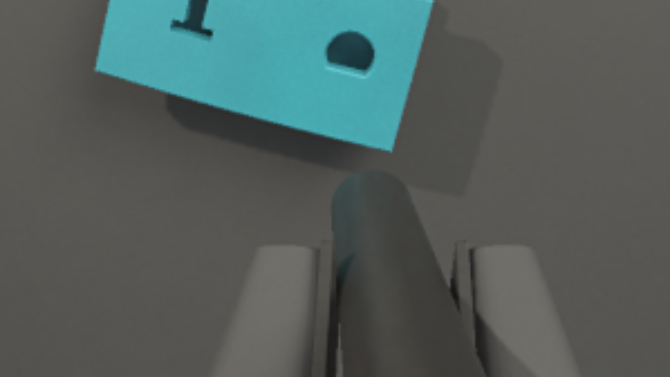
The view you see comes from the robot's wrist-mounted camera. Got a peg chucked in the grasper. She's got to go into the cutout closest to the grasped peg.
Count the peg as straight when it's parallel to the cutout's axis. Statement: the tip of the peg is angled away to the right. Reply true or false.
false

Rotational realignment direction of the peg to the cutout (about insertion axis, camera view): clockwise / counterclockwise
clockwise

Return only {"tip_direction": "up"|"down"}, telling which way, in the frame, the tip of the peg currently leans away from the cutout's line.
{"tip_direction": "down"}

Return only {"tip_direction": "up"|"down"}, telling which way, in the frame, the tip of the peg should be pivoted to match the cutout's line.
{"tip_direction": "up"}

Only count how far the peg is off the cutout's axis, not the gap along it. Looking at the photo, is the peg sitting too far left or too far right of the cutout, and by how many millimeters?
Too far right, 3 mm

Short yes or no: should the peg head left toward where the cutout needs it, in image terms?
Yes

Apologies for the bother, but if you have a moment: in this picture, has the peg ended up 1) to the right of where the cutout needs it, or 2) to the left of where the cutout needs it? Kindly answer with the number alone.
1

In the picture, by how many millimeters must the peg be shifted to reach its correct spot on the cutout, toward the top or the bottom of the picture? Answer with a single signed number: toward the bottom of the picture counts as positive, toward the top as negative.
-1 mm

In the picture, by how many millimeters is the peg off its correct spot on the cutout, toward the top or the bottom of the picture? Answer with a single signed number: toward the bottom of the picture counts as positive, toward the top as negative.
+1 mm

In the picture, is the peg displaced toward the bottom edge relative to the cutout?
Yes
